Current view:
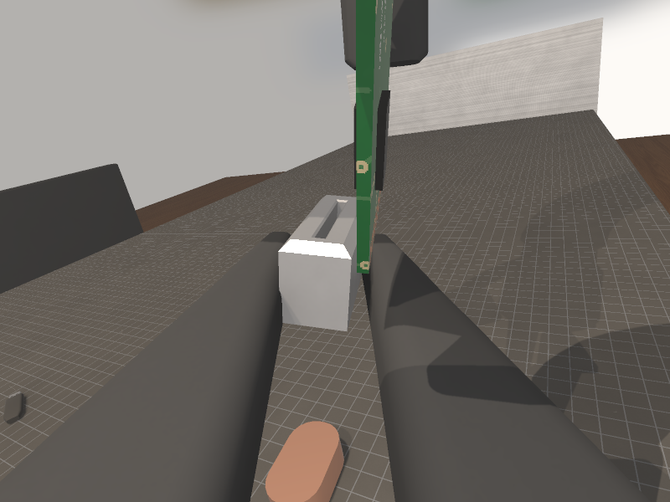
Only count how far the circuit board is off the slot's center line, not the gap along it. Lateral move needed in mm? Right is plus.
-7.1 mm

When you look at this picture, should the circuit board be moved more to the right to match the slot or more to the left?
left

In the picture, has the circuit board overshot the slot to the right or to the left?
It has overshot to the right.

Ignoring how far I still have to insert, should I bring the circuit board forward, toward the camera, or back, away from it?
I should bring it back.

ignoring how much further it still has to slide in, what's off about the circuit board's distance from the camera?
it's too close

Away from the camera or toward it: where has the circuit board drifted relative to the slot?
Toward it

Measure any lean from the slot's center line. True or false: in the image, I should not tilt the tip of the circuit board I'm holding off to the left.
False

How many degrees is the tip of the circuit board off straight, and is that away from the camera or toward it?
20°, away from the camera
